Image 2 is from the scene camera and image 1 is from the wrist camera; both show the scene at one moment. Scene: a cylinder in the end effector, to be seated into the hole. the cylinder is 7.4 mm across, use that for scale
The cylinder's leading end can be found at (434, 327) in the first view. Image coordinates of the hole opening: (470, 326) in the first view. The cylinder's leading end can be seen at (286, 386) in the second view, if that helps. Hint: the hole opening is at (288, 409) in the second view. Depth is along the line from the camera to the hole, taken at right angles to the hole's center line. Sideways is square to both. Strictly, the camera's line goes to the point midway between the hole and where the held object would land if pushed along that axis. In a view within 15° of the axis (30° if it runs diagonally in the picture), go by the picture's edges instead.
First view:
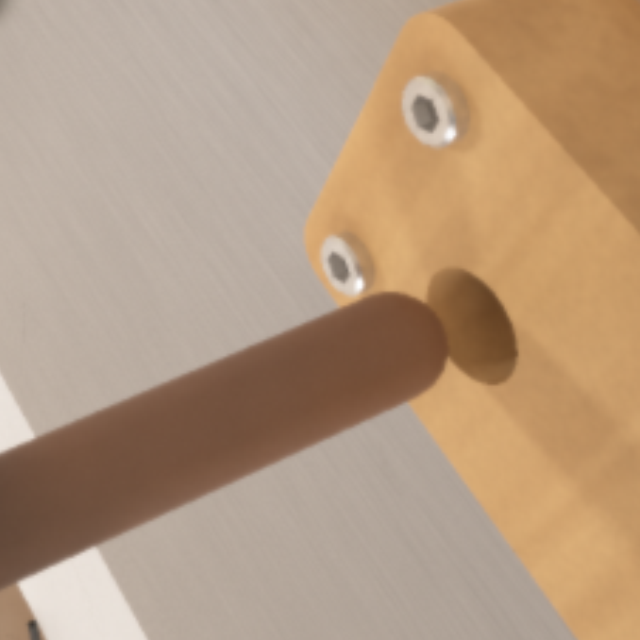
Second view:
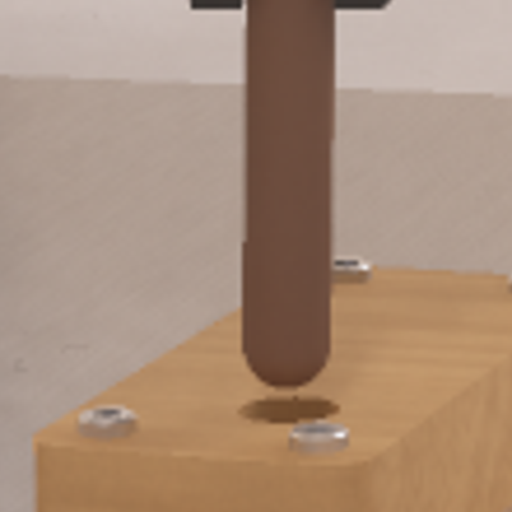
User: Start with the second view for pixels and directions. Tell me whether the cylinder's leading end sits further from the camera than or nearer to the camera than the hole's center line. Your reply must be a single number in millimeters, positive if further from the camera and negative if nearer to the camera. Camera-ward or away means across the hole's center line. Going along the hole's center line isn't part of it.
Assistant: -1
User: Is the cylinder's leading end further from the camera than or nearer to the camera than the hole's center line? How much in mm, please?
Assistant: Nearer, 1 mm
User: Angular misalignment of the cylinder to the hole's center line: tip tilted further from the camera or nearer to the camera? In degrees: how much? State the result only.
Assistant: Further, 2°
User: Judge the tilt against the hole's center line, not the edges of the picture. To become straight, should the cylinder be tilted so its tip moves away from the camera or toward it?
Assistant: It should be tilted so its tip moves toward the camera.
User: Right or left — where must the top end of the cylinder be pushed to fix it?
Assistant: It must be pushed to the left.
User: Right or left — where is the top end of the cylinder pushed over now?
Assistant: It is pushed over to the right.
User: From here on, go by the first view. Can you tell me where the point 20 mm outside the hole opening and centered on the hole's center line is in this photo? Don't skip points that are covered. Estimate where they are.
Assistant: (227, 439)
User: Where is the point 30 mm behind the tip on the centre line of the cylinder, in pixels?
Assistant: (38, 503)
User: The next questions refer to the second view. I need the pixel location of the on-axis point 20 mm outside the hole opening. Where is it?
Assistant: (282, 176)
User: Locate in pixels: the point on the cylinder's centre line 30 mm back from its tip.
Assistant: (290, 36)
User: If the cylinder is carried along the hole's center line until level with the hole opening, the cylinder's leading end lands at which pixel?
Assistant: (286, 413)
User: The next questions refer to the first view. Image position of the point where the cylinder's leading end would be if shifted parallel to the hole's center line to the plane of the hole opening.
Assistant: (459, 315)
